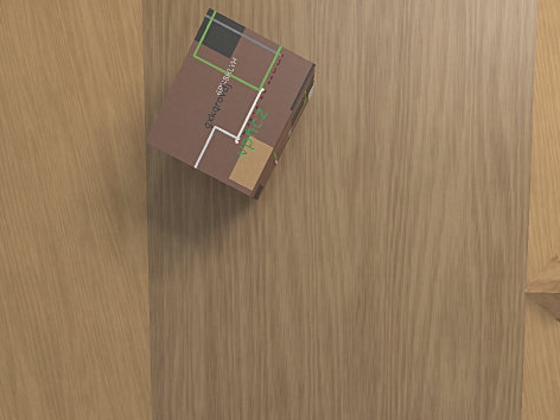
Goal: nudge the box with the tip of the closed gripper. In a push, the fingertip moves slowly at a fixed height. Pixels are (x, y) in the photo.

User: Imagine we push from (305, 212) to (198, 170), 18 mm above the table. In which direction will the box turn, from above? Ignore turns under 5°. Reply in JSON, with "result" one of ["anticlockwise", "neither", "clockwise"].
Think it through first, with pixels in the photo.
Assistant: In the photo, it goes mostly left.
The center of mass is at (236, 115). Projected to the push's height, it's at (238, 119).
The push's line passes below the center of mass.
Pushing left, below the center of mass, turns it clockwise.
Answer: {"result": "clockwise"}
